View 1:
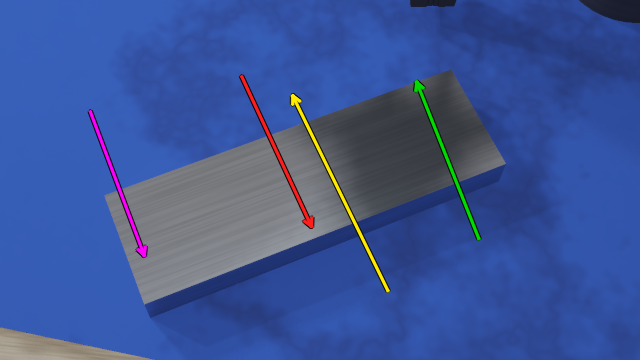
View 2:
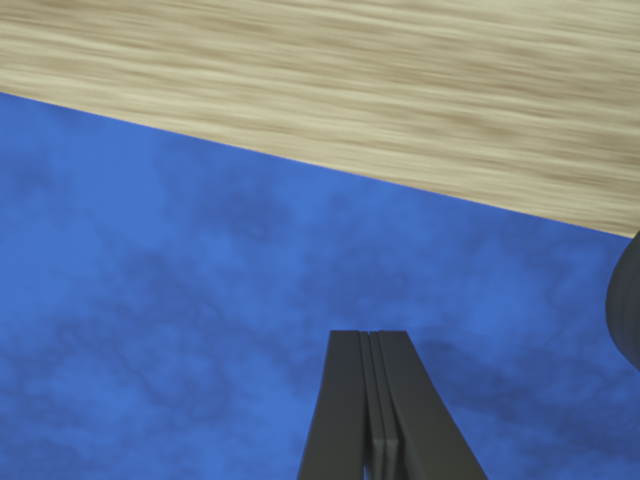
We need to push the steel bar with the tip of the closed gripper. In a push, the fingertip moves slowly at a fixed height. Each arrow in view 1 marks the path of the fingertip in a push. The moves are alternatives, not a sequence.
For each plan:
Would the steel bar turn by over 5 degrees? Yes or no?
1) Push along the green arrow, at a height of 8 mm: Yes
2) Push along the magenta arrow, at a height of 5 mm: Yes
